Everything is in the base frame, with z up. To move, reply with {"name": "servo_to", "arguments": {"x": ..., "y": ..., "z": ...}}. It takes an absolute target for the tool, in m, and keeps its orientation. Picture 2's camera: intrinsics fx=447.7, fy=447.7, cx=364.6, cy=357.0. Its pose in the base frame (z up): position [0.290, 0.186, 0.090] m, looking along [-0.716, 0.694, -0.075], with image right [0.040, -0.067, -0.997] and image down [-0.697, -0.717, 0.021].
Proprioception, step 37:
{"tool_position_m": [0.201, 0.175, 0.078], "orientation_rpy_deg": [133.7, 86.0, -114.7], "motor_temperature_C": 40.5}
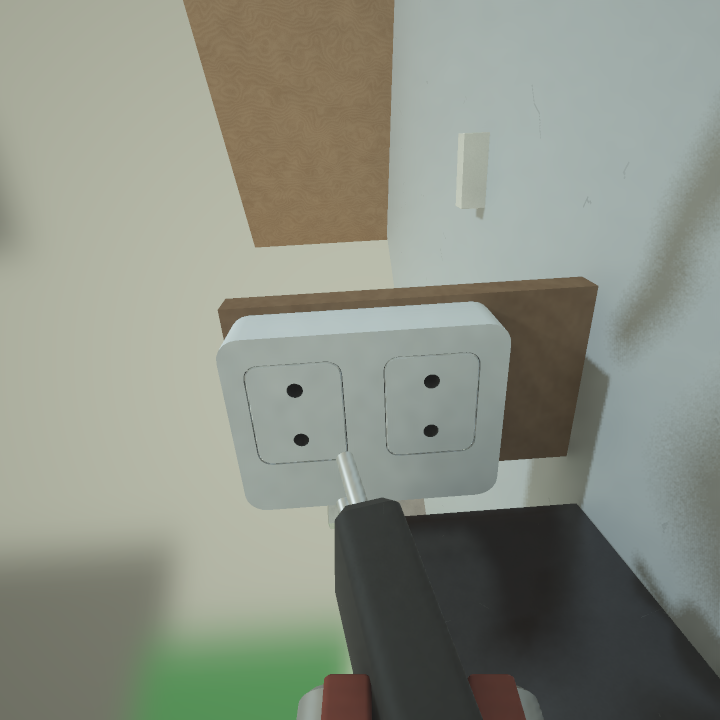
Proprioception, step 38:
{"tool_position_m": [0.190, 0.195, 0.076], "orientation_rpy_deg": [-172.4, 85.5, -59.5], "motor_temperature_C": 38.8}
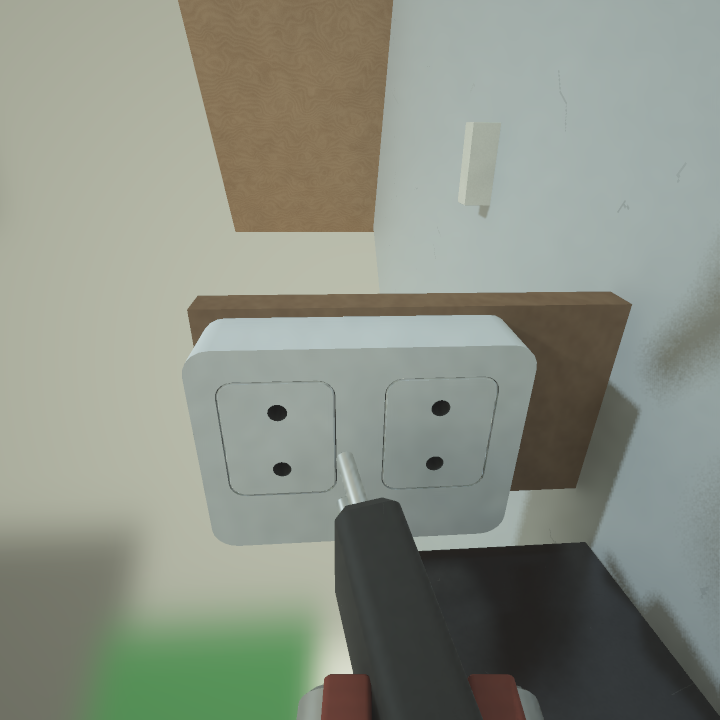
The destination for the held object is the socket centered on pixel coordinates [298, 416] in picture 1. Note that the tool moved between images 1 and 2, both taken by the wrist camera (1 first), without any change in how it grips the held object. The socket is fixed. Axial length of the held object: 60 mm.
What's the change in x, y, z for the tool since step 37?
[-0.011, 0.020, -0.002]

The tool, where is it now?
[0.190, 0.195, 0.076]

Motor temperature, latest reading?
38.8 C

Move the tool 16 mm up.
{"name": "servo_to", "arguments": {"x": 0.190, "y": 0.195, "z": 0.092}}
